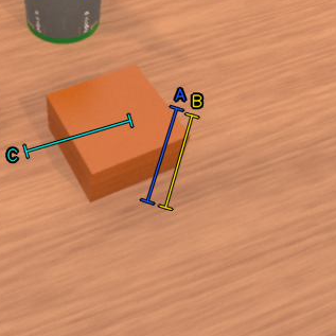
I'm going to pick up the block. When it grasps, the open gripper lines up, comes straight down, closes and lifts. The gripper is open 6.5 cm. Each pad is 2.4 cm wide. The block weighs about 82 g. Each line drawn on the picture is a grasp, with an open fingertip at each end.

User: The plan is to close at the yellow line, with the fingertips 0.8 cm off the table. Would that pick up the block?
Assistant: No
